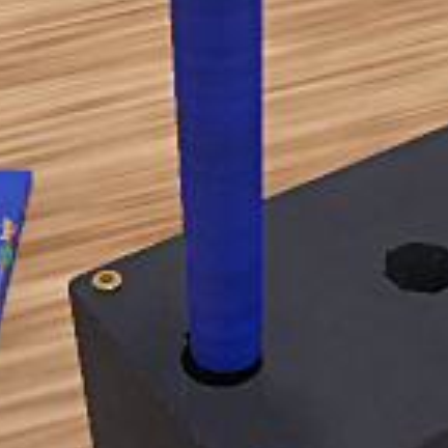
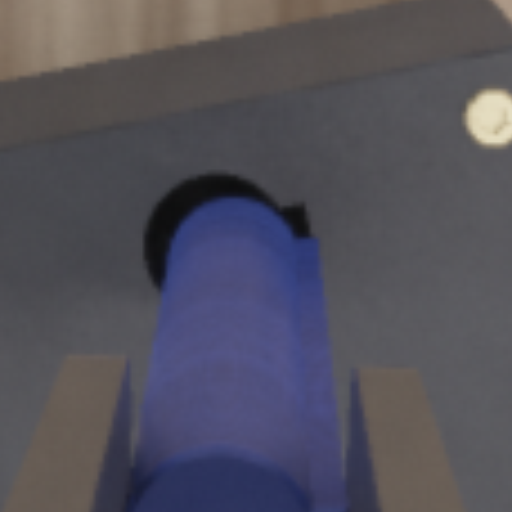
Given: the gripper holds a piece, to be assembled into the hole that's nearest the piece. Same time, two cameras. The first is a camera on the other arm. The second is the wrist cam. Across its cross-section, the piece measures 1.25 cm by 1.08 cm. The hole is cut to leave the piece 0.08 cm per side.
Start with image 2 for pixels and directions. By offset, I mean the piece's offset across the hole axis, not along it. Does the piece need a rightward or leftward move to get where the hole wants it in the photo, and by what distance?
Leftward, 1.4 mm

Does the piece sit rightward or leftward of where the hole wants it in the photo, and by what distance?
Rightward, 1.4 mm

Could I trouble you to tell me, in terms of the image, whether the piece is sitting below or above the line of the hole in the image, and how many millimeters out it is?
Below, 1.2 mm

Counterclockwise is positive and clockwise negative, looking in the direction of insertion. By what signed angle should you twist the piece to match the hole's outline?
+6°

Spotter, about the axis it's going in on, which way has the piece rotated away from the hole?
Clockwise

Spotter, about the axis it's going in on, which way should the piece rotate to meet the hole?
Counterclockwise
